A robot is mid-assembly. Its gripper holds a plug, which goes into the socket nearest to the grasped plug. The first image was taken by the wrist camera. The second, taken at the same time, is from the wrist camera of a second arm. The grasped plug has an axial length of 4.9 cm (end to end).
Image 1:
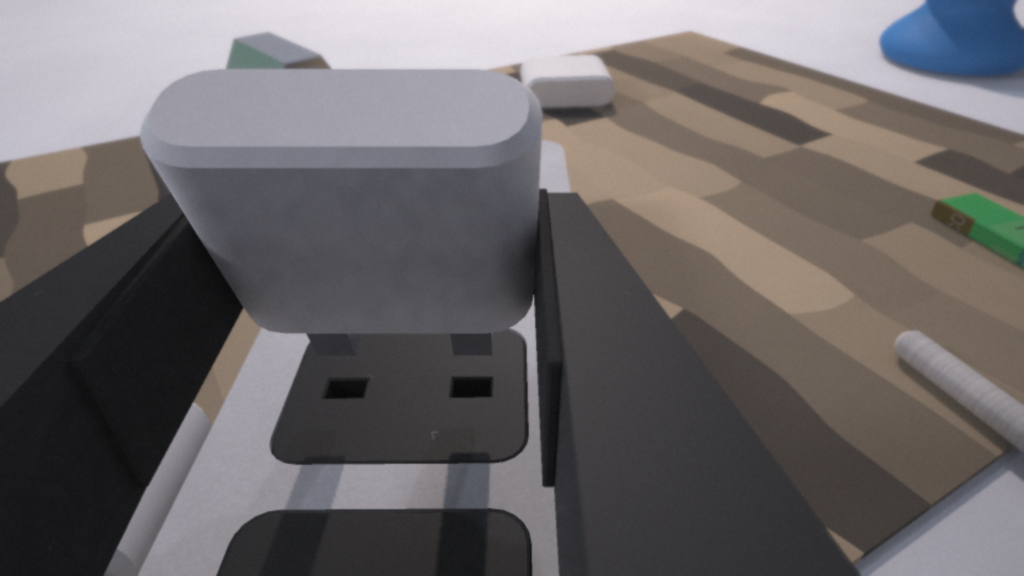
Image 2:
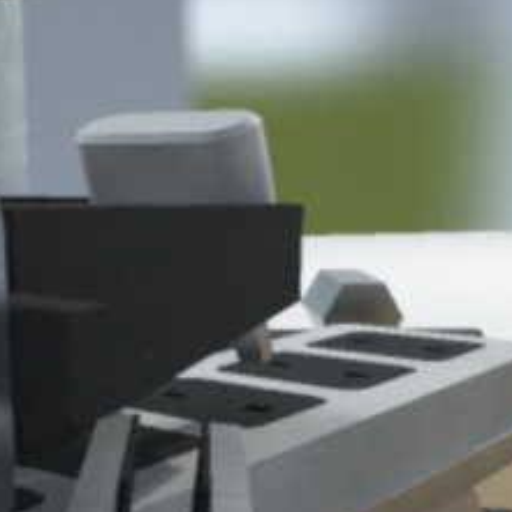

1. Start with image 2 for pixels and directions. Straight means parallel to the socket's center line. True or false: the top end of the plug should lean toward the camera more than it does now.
False

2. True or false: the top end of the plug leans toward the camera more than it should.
True

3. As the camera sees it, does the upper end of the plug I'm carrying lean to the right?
No

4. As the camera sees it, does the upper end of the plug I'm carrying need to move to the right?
Yes

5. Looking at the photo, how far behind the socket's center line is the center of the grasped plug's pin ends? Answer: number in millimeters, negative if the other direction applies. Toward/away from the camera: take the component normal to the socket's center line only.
-2

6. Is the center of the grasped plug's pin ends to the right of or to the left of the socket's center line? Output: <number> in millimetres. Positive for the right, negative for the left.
0
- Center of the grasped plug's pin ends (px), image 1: (406, 346)
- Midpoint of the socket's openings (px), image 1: (408, 387)
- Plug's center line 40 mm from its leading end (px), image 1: (358, 172)
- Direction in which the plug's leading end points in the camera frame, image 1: [0.00, 0.56, 0.83]
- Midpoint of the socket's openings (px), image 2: (212, 400)
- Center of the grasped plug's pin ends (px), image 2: (212, 352)
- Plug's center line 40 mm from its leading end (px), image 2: (172, 170)
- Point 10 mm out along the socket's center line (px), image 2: (212, 354)
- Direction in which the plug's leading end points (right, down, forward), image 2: [0.23, 0.85, 0.47]
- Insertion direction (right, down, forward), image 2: [0.01, 0.97, 0.23]
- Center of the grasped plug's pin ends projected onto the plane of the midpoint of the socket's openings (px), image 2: (212, 401)
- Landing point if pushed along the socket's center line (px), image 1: (412, 392)
